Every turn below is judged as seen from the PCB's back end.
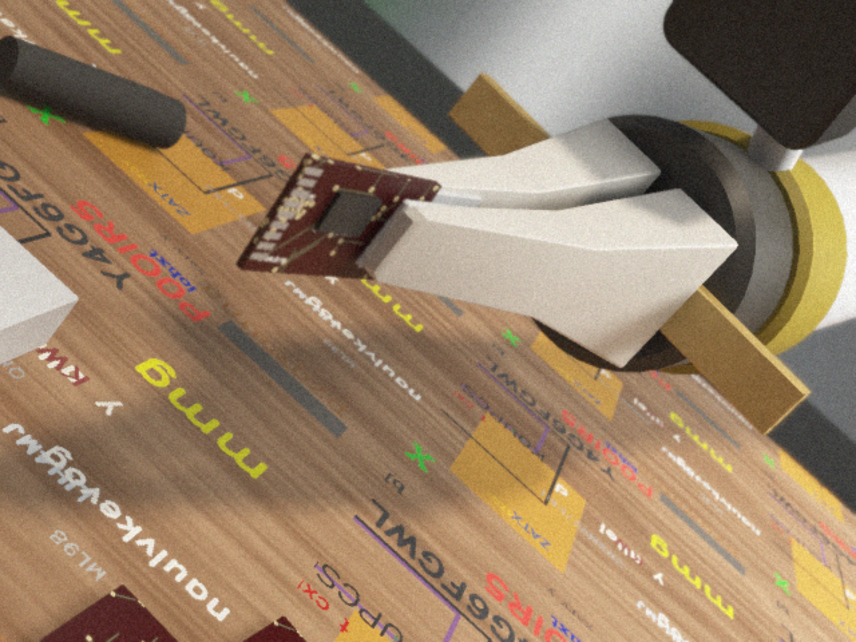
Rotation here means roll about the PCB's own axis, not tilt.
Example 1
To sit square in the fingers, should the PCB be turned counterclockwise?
yes
